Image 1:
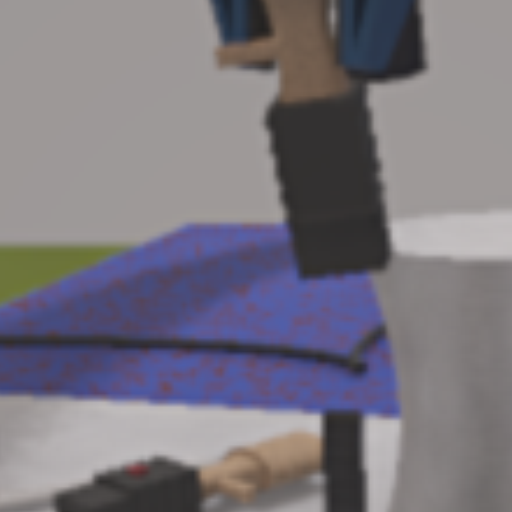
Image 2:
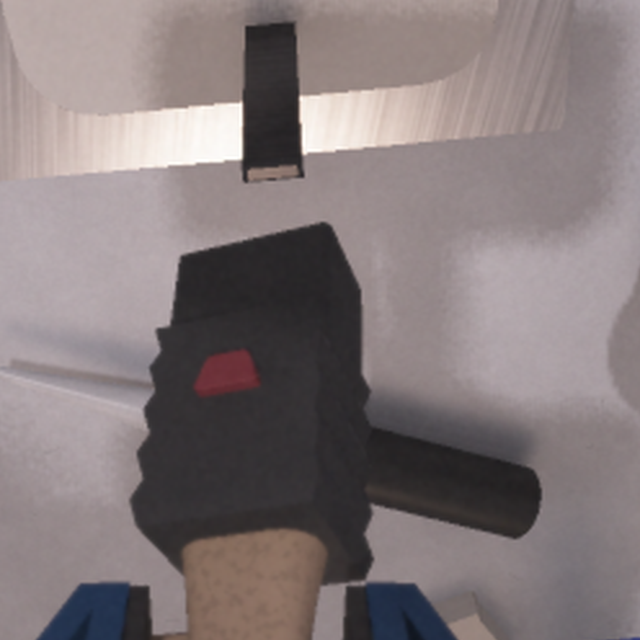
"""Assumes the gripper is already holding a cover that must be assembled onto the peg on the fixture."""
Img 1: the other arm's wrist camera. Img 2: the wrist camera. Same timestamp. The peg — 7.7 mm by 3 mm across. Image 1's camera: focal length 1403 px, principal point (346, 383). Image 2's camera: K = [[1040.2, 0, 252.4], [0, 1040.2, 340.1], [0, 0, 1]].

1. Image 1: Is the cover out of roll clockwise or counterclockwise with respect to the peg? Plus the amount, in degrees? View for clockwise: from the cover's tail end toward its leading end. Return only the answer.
Counterclockwise, 14.7 degrees

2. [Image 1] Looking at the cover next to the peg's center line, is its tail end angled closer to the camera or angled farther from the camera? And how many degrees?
Closer, 8.7 degrees

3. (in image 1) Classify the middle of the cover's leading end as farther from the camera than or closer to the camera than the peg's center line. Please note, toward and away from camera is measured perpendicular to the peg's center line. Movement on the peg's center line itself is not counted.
Farther

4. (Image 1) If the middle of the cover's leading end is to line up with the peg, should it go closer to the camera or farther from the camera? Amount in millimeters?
Closer, 3.5 mm

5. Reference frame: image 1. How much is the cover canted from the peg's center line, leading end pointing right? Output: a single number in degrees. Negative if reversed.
8.3

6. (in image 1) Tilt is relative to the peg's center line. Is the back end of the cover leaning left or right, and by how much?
Left, 8.3°

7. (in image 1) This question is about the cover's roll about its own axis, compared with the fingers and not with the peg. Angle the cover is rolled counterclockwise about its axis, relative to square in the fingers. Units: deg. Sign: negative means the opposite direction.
21.4
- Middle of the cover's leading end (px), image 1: (346, 265)
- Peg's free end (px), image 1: (342, 410)
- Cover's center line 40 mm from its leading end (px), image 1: (306, 46)
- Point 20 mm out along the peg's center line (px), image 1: (338, 304)
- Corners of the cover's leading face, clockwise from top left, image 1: (308, 260), (394, 249), (387, 271), (298, 281)
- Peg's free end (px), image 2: (272, 172)
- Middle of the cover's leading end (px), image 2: (271, 273)
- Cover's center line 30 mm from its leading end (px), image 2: (255, 534)
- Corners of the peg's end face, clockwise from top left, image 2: (247, 169), (297, 165), (298, 175), (248, 180)
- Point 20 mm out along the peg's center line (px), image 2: (273, 267)
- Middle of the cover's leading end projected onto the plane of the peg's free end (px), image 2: (270, 145)
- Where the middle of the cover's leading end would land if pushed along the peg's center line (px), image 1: (351, 405)

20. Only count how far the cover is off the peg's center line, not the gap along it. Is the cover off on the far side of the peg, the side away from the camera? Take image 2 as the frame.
No
